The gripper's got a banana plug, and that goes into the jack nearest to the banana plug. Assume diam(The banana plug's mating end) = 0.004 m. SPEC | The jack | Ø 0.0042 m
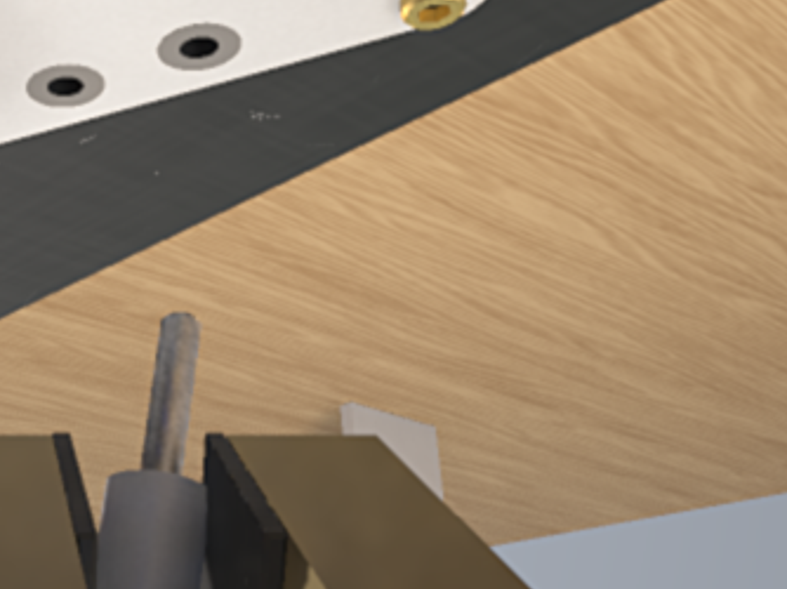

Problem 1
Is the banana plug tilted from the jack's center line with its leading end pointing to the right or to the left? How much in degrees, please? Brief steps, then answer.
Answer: Leading end at [181, 318]
20 mm back along its center line: [155, 508]
If it were straight, that would be at [192, 516]
The difference has a component of 35.8 px to the left
At about 10.81 px/mm, that's 35.8 / 10.81 = 3.3 mm
Its back end leans asin(3.3 / 20) = 9° that way, so its leading end points to the right
So: Right, 9°
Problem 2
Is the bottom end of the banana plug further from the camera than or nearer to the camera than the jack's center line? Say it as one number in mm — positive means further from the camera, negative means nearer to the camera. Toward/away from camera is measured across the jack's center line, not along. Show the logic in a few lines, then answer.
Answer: Leading end at [181, 318], jack at [199, 47]
Gap along the axis ≈ 30.7 mm
Pushed straight in, it lands at [167, 46]
Its miss has a component of 4.5 px nearer to the camera
Scale that way ≈ 5.31 px/mm
Offset = 4.5 / 5.31 = 0.8 mm
So: -0.8
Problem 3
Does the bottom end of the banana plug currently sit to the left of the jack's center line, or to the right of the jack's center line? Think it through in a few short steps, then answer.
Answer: Leading end at [181, 318], jack at [199, 47]
Gap along the axis ≈ 30.7 mm
Pushed straight in, it lands at [167, 46]
Its miss has a component of 31.8 px to the left
Scale that way ≈ 9.66 px/mm
Offset = 31.8 / 9.66 = 3.3 mm
So: Left
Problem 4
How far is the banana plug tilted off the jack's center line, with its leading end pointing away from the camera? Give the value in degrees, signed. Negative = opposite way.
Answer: 6
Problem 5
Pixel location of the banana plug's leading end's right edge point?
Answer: [196, 319]
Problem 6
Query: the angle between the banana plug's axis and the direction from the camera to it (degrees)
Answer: 63°
